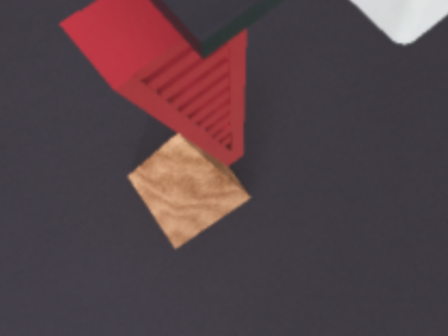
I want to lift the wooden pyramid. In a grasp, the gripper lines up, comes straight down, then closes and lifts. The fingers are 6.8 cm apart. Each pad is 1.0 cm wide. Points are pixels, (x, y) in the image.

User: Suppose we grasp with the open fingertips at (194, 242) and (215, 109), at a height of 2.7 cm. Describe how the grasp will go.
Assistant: It slips out as the fingers close.
